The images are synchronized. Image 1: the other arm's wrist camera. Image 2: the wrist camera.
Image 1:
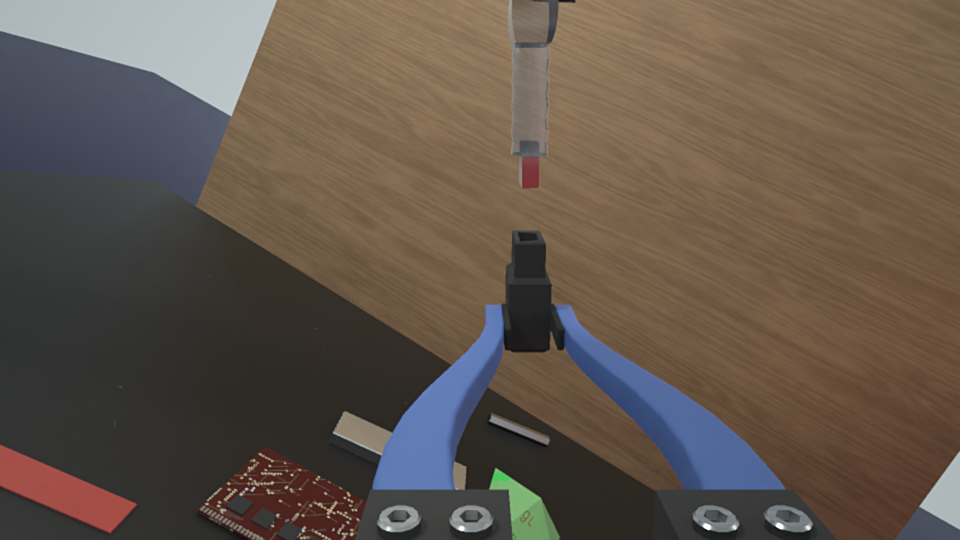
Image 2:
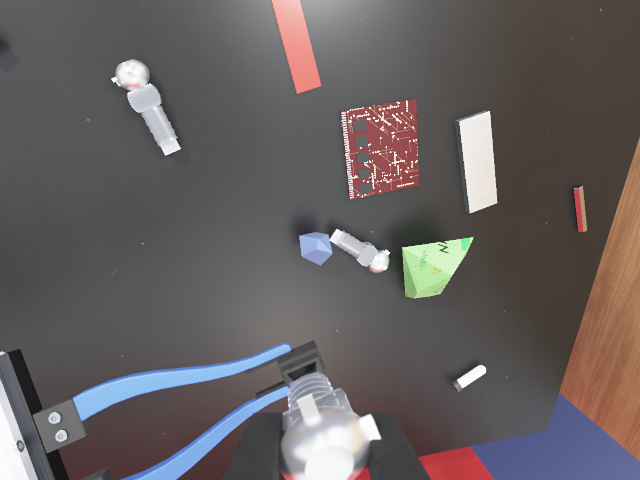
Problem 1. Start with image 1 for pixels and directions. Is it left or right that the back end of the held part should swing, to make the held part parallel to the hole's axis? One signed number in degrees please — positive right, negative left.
0
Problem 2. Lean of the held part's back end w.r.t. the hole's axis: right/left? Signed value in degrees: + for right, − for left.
0
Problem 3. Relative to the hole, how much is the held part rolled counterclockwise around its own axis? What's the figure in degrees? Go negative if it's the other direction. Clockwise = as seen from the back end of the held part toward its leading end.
0
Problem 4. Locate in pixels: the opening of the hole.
[528, 236]
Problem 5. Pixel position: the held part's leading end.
[528, 185]
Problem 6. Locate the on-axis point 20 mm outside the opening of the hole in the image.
[529, 158]
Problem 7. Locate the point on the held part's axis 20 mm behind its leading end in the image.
[530, 104]
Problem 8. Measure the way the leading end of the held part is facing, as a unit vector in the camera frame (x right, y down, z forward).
[0.00, 0.97, 0.25]
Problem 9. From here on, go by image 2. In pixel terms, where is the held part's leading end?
[306, 381]
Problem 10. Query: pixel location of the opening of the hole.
[303, 373]
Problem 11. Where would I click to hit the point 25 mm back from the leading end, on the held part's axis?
[312, 403]
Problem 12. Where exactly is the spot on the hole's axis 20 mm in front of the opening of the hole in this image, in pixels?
[307, 387]
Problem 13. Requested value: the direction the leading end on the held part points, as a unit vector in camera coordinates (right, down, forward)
[-0.09, 0.07, 0.99]
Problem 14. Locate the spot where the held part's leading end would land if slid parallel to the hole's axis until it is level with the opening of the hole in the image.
[304, 372]
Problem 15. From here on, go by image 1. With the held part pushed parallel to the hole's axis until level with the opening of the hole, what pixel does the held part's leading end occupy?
[527, 236]
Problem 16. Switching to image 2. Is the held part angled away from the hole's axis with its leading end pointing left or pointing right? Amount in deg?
0°
